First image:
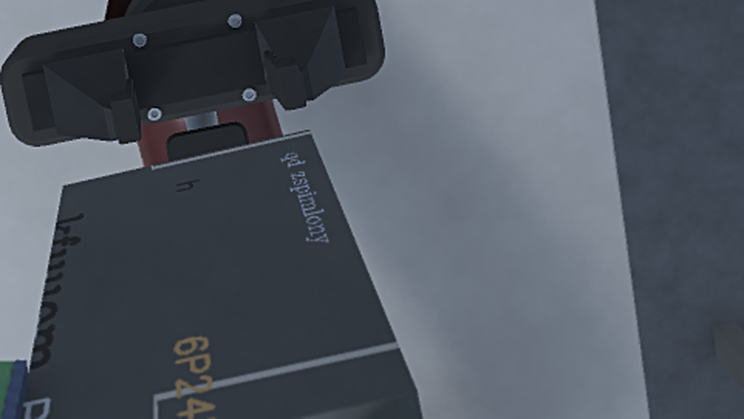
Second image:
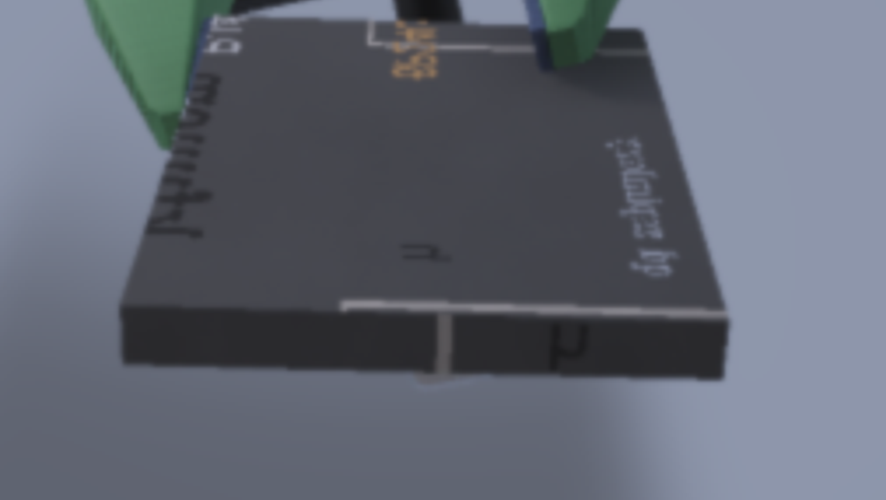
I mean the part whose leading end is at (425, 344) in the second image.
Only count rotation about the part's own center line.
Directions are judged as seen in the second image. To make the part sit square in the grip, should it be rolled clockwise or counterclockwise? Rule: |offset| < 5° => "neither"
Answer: counterclockwise
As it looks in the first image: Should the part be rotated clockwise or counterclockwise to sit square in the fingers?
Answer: clockwise
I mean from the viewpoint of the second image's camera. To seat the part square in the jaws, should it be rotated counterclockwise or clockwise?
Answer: counterclockwise
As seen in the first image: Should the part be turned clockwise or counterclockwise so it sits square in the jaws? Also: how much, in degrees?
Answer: 14° clockwise
